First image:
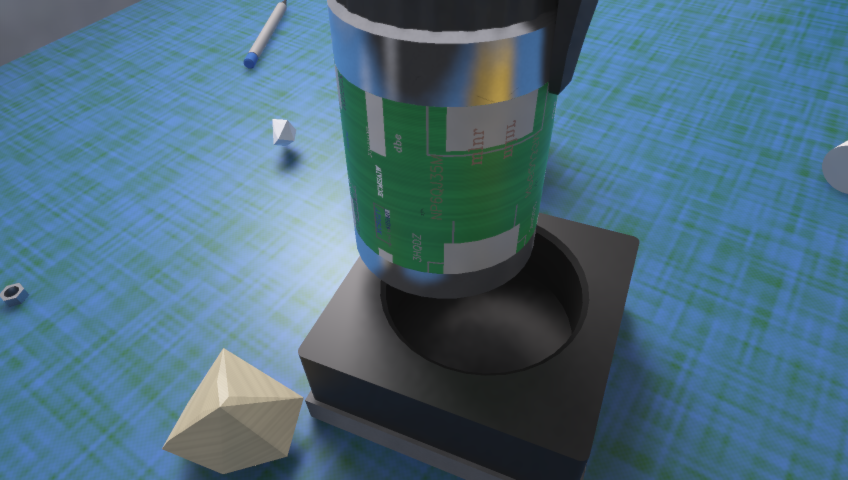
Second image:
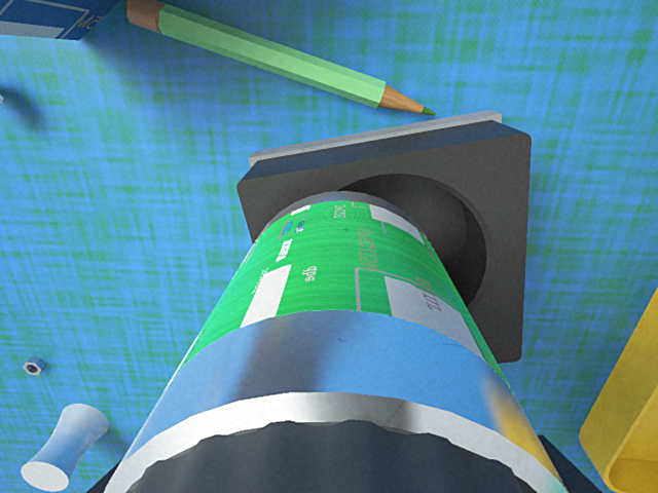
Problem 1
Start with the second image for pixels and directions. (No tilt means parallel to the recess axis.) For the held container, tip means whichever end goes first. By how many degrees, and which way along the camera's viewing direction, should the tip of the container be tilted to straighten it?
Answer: 4° toward the camera

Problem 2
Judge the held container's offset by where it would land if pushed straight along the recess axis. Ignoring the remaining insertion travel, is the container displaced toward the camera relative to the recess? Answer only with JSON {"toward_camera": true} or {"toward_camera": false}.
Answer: {"toward_camera": true}

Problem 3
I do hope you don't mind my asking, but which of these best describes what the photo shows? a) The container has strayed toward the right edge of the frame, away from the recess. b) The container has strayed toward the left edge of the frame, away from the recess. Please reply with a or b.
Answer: b
